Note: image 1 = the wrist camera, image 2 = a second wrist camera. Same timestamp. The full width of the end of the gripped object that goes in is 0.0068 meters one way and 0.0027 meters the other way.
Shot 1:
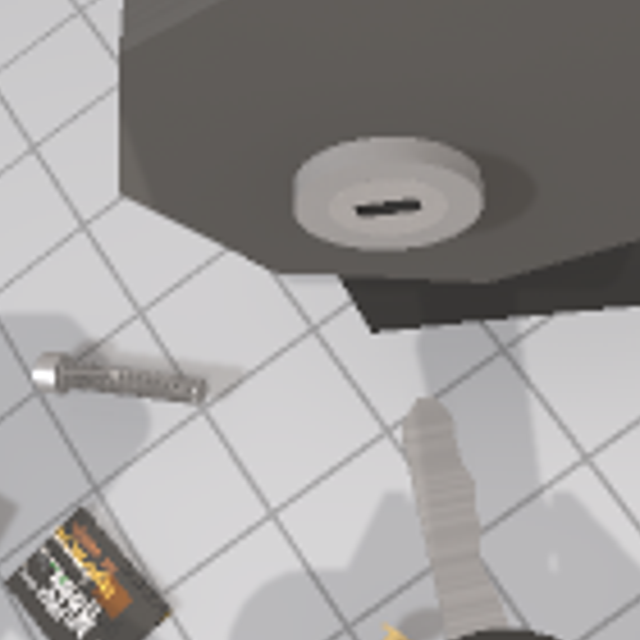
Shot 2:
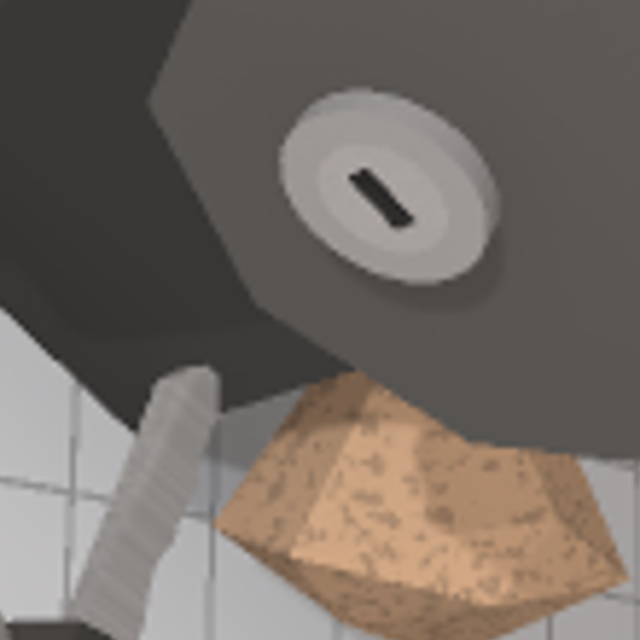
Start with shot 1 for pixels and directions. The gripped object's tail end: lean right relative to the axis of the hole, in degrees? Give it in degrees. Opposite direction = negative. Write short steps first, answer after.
Tip at (425, 401)
20 mm back along its center line: (463, 566)
If it were straight, that would be at (432, 573)
The difference has a component of 31.1 px right
At about 9.1 px/mm, that's 31.1 / 9.1 = 3.4 mm
Its tail end leans asin(3.4 / 20) = 10° that way, so its tip points left
Answer: 10

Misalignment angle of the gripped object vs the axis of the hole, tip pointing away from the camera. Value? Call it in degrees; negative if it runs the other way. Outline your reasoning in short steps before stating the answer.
If it were straight, the gripped object would be seen about 70° from end-on
It's seen about 67° from end-on
Its tail end leans 70 - 67 = 3° towards the camera, so its tip points away from the camera
Answer: 3

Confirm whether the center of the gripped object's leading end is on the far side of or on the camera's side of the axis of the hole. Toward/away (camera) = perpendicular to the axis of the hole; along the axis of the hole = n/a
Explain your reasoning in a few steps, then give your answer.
Shot 1: tip at (425, 401), hole at (388, 208)
Shot 2: tip at (201, 372), hole at (382, 199)
Let g be the gap along the axis, d the offset away from shot 1's camera, and s the offset to the right in shot 1
s ≈ 3.2 mm
In shot 1 it looks 22.2 mm out along the axis: 0.88 g + 0.47 d - 0.01 s = 22.2
In shot 2 it looks -6.2 mm across the axis (right is positive): -0.58 d + 0.81 s = -6.2
Solving: g = 17.2 mm, d = 15.2 mm
Answer: Far side
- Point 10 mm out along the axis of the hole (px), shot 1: (391, 291)
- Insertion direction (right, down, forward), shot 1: [-0.04, -0.98, 0.20]
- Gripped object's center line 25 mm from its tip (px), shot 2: (110, 610)
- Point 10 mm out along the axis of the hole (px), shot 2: (338, 274)
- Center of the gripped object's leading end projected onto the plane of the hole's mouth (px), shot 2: (280, 247)
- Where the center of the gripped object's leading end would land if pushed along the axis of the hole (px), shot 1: (419, 266)

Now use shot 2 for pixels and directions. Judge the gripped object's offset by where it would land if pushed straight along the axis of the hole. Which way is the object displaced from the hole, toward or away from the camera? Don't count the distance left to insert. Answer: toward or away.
away

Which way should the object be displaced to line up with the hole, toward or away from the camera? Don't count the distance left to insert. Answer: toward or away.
toward

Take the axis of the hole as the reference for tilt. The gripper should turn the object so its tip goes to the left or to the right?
So the tip goes to the right.
